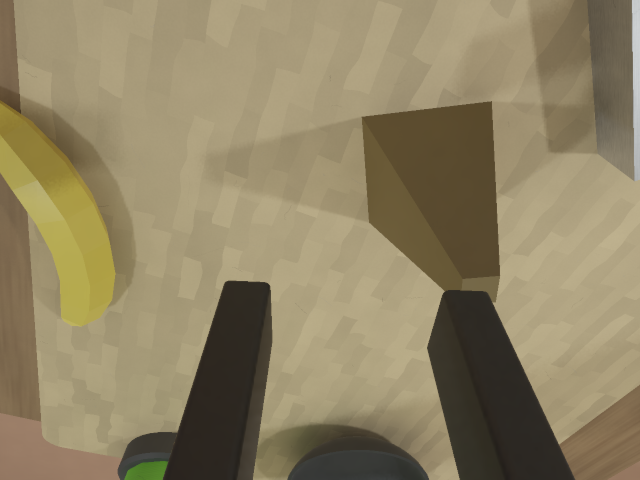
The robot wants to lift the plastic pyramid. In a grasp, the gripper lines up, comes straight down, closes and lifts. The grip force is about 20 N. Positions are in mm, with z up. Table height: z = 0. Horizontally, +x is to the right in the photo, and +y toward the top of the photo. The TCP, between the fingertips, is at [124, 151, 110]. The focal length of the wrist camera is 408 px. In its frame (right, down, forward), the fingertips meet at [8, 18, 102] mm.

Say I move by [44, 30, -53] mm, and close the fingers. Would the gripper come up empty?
Yes

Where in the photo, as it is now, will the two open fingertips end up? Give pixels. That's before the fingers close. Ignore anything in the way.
[424, 120] and [552, 126]

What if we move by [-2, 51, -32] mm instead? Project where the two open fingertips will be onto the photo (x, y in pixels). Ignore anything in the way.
[263, 63] and [429, 71]

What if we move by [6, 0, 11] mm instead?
[291, 346] and [467, 353]

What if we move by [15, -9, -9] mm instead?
[332, 311] and [475, 317]

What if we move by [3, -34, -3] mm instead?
[291, 386] and [423, 391]

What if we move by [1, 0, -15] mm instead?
[281, 270] and [424, 276]

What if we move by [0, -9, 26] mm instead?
[261, 431] and [451, 439]

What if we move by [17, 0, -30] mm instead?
[336, 241] and [466, 247]

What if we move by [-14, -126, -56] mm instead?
[274, 403] and [347, 406]
